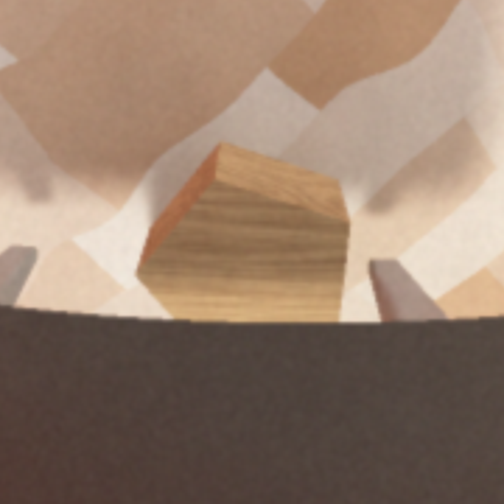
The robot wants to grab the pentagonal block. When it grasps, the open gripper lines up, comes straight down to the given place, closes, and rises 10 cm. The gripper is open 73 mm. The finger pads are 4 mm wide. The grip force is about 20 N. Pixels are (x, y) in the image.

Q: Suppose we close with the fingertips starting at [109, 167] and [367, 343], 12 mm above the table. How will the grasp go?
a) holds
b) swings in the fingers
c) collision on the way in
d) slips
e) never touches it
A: a
